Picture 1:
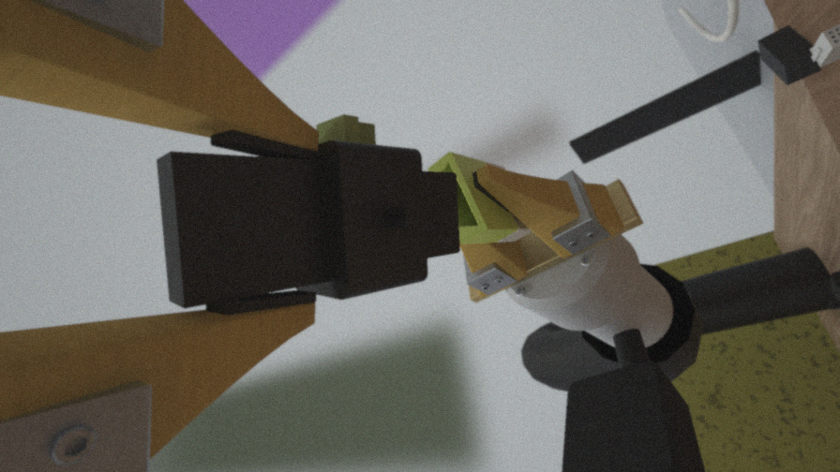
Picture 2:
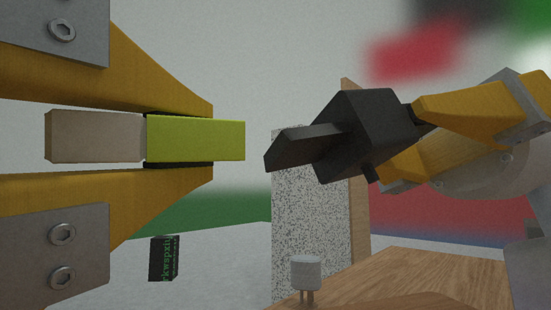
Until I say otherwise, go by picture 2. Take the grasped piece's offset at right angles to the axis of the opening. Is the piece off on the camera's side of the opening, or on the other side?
the camera's side
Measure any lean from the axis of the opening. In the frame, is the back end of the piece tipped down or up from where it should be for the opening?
up
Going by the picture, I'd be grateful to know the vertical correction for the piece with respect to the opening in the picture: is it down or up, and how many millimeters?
Up, 2.9 mm
